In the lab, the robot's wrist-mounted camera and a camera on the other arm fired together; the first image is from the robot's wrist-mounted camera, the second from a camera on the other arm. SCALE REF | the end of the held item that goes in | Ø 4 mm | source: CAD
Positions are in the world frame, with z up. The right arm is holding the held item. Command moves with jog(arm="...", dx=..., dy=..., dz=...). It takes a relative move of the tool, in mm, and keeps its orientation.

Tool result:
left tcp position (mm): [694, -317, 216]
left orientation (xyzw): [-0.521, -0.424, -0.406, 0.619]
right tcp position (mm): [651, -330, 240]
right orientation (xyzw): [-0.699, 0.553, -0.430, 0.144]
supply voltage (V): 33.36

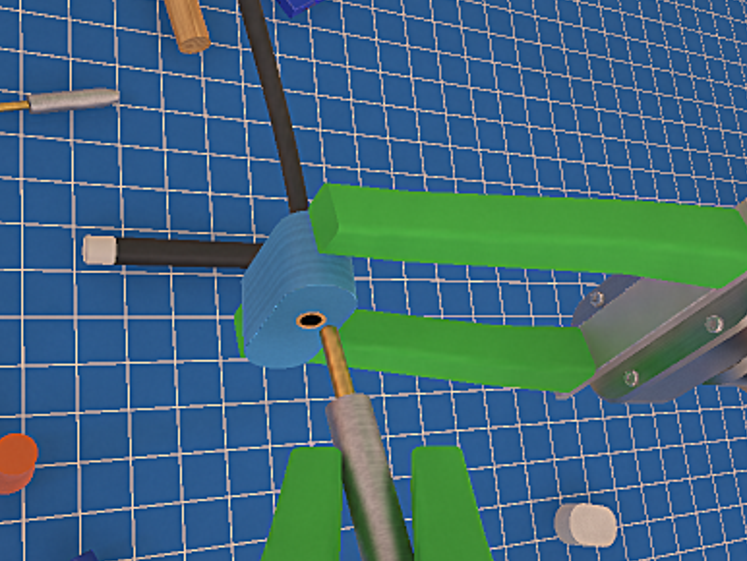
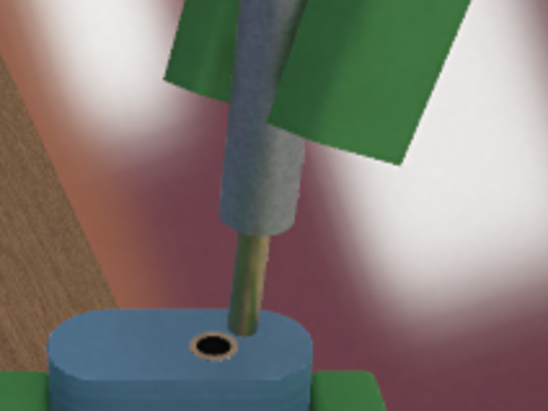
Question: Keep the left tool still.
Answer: jog(arm="left", dx=0, dy=0, dz=0)
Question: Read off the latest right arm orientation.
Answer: [-0.699, 0.553, -0.430, 0.144]
